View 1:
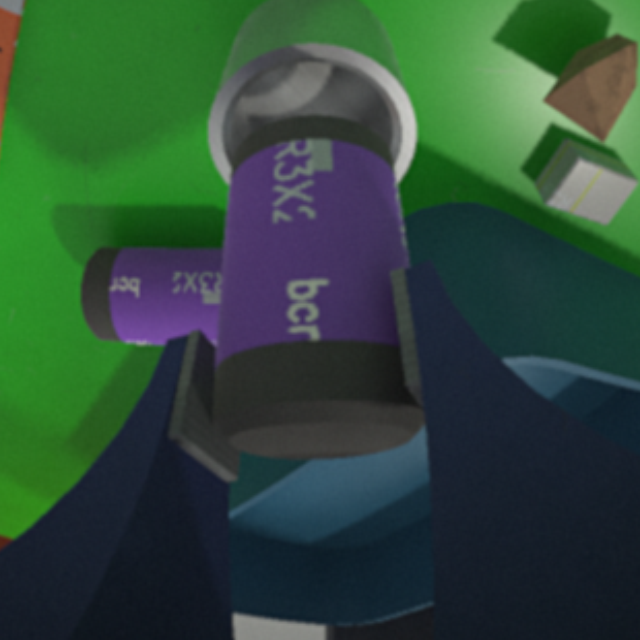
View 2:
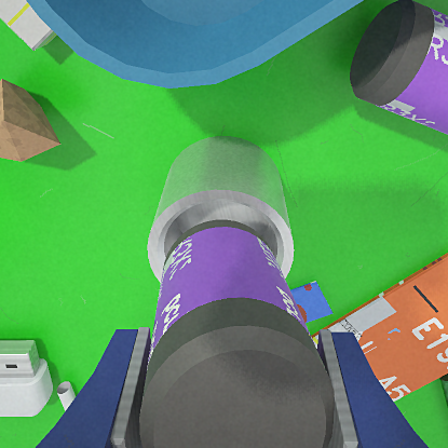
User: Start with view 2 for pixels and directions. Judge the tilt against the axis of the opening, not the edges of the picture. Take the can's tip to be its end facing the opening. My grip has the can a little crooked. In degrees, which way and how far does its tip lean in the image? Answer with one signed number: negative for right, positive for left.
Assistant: 5°
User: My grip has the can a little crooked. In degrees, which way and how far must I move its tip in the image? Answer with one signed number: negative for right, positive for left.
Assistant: -5°
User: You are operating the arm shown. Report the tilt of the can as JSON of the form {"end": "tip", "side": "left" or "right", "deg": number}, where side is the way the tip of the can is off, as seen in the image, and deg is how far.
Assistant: {"end": "tip", "side": "left", "deg": 5}
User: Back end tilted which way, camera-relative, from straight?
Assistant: Toward the camera.
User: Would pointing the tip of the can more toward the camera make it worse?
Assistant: No
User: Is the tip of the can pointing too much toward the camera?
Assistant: No
